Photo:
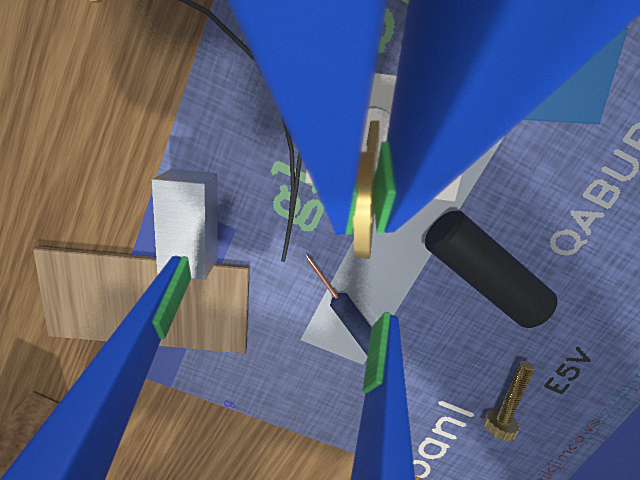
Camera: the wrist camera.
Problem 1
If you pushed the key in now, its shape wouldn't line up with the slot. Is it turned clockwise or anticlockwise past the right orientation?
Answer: It's turned anticlockwise past it.
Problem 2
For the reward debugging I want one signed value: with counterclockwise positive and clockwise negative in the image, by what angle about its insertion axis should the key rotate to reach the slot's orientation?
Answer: -9.4°
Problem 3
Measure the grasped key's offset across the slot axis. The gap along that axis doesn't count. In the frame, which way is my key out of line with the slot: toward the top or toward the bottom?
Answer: top
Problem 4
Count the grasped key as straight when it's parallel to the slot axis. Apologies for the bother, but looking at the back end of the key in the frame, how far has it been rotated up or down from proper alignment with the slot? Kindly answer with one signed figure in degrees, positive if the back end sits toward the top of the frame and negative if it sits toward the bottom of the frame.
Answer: -19.5°
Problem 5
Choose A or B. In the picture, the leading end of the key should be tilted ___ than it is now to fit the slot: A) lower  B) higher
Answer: A
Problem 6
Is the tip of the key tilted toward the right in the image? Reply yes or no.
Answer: yes
